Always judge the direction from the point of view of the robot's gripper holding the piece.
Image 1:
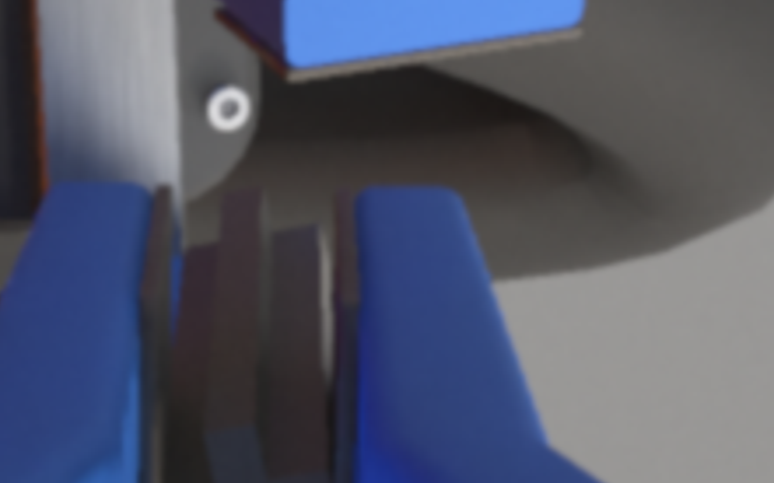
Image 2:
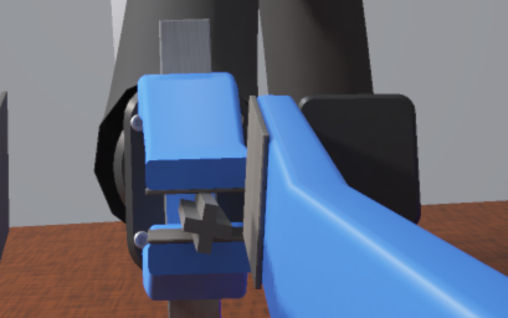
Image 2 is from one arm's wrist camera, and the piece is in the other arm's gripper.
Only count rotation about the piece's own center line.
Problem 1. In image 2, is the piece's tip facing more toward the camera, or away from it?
toward
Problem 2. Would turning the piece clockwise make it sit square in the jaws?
yes
